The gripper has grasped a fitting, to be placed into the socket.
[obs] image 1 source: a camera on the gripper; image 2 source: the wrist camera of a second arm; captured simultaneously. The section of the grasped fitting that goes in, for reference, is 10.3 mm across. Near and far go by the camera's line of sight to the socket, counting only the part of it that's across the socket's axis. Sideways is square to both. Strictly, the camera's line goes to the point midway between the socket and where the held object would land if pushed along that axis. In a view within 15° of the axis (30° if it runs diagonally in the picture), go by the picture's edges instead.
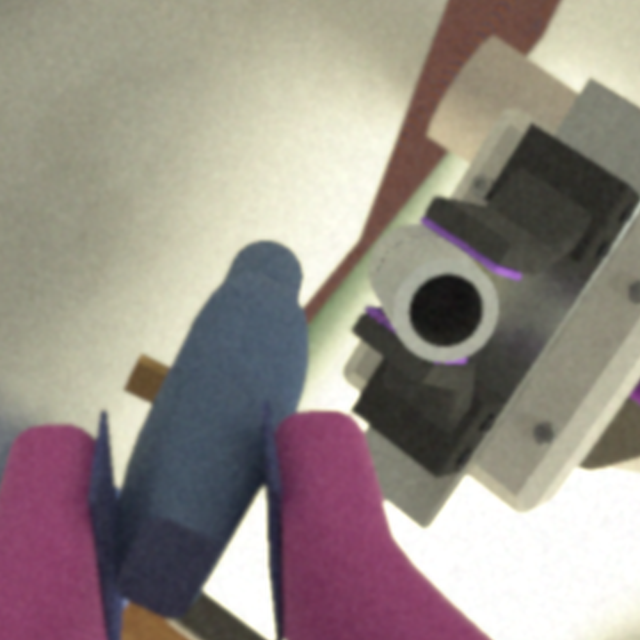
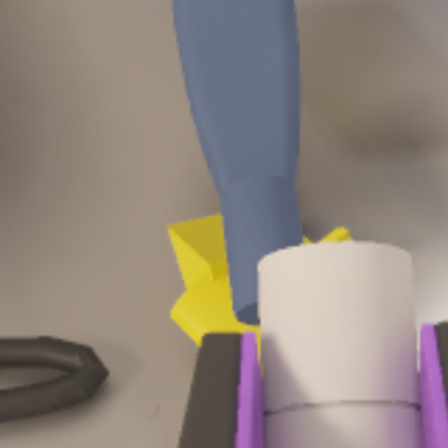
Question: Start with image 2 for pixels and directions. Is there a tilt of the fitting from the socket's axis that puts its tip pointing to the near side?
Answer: yes
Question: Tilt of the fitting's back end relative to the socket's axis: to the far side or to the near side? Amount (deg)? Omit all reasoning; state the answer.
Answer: far side, 8°
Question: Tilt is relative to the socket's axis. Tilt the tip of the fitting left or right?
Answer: Left
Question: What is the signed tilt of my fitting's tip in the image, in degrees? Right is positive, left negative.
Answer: 6°
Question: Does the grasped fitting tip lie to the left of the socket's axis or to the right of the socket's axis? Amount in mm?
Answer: left, 7.1 mm
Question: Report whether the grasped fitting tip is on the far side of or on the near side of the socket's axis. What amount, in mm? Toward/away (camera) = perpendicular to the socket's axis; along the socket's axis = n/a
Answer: far side, 25.7 mm
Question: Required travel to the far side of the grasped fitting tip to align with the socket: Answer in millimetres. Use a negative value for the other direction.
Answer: -25.7
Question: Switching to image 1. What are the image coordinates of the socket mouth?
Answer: (446, 310)
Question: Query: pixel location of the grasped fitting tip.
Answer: (266, 274)
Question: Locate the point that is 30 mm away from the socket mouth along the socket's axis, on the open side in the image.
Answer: (500, 382)
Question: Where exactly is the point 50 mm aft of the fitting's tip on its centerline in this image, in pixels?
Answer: (218, 413)
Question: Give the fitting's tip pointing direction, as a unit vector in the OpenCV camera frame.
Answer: [0.14, -0.48, 0.87]
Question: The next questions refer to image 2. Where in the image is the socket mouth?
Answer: (334, 263)
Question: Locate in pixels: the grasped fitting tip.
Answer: (273, 312)
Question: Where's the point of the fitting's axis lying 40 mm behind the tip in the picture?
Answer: (239, 51)
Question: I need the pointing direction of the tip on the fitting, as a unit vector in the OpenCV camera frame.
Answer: [0.13, 0.93, -0.35]
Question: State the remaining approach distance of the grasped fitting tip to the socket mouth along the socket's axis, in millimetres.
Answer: 1.0 mm
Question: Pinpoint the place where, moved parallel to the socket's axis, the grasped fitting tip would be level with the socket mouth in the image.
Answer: (274, 319)
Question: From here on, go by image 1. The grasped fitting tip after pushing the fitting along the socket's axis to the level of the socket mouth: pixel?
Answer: (266, 272)
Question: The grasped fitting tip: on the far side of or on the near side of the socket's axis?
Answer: near side
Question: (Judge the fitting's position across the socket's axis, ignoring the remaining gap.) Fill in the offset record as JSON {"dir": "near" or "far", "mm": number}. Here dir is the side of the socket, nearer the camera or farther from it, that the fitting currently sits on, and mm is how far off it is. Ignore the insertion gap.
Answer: {"dir": "near", "mm": 17.8}
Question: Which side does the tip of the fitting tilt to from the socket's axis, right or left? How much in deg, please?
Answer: right, 9°
